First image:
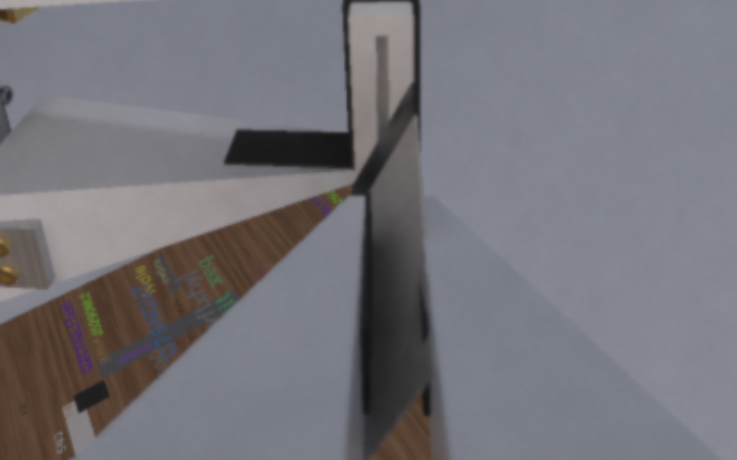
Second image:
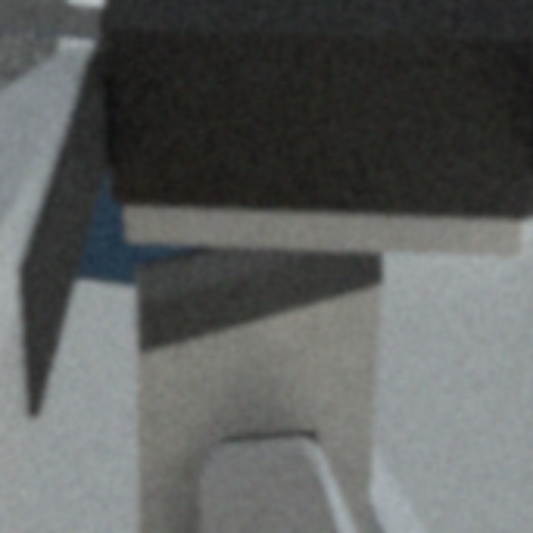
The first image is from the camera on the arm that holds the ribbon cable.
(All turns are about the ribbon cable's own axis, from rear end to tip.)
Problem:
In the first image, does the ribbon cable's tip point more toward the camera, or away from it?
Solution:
Away
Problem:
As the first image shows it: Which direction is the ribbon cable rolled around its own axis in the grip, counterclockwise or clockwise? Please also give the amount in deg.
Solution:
26 deg clockwise
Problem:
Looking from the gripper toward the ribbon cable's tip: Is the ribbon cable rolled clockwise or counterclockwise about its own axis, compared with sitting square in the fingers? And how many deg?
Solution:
26 deg clockwise
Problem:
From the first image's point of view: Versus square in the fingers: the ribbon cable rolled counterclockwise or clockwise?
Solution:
Clockwise
